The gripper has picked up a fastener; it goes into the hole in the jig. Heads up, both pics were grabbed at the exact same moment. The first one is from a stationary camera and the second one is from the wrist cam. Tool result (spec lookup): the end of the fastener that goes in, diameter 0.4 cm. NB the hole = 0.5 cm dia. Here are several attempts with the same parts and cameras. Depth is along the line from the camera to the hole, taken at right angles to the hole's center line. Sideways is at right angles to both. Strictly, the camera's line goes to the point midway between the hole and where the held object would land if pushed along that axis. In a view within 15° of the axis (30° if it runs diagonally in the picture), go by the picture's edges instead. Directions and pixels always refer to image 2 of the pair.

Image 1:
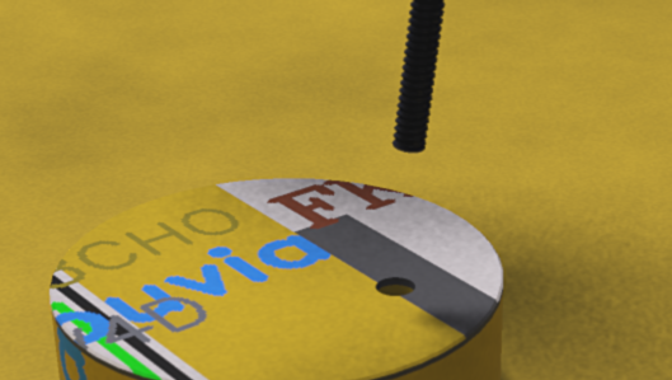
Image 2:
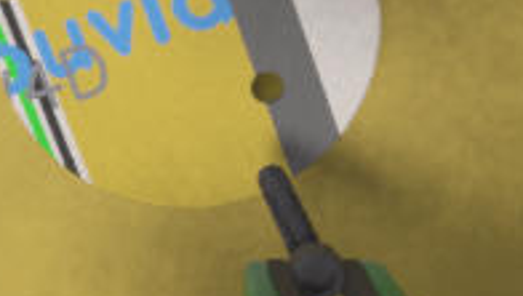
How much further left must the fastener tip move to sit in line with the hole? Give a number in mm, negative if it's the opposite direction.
-1
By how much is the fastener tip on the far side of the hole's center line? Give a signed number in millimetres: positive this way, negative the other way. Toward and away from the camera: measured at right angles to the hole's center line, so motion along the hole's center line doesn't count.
6
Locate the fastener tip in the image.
[271, 177]
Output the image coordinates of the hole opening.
[267, 87]

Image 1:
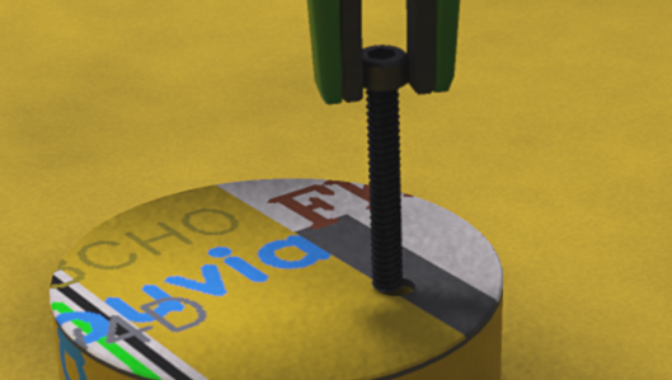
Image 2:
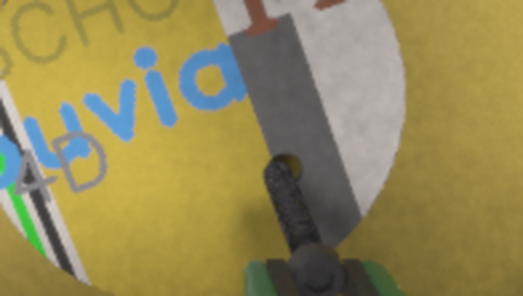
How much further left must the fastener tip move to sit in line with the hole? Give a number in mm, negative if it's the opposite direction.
-1
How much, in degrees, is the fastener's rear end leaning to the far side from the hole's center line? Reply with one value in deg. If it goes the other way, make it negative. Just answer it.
1
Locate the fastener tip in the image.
[276, 173]
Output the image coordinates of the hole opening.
[284, 170]

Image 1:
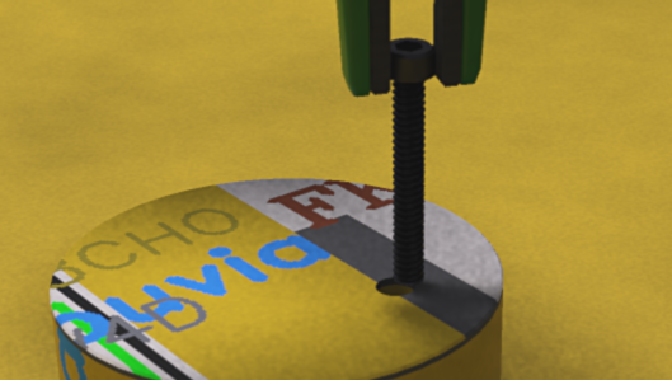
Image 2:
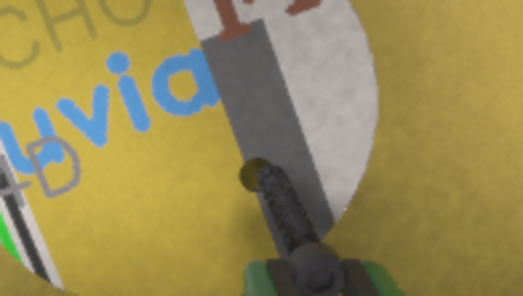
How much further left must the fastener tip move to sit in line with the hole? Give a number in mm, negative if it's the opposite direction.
2
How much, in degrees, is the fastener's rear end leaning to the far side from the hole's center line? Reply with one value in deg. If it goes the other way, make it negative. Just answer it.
1
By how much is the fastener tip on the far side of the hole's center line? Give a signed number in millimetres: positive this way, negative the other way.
1
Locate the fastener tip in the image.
[271, 177]
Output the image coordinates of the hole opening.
[257, 175]

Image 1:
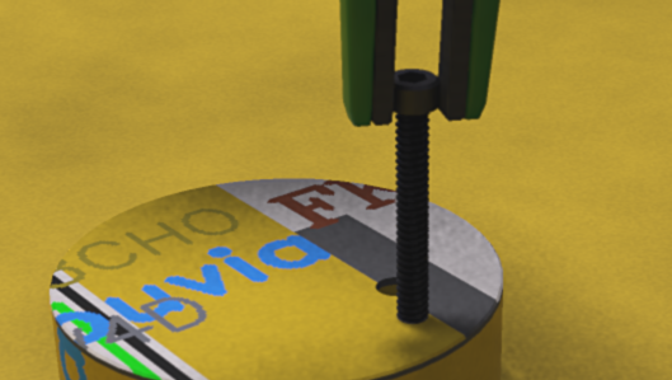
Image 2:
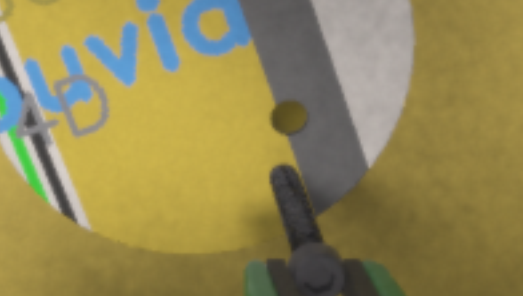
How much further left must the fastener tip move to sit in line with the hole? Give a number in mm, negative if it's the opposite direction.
-3
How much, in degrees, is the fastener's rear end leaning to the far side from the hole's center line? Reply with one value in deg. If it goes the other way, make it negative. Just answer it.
0
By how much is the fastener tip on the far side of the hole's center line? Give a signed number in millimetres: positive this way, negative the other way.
8
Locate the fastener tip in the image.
[283, 176]
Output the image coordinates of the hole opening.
[289, 117]

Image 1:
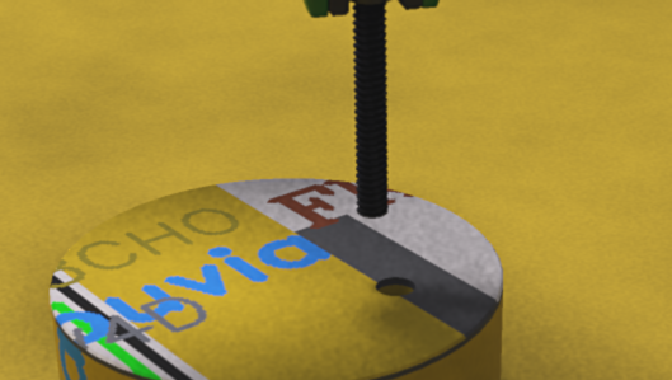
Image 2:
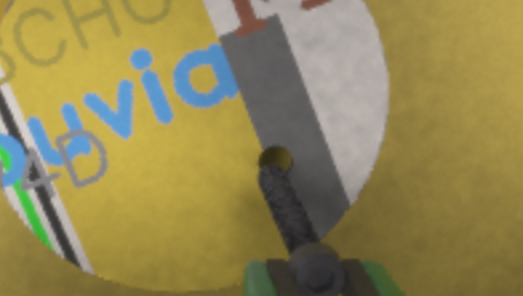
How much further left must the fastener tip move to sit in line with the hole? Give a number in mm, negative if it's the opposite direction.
-1
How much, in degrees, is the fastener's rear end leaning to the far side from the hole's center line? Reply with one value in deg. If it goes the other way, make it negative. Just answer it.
0
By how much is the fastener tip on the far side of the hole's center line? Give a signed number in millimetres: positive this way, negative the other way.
-2
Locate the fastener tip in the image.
[271, 177]
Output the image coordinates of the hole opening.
[275, 162]
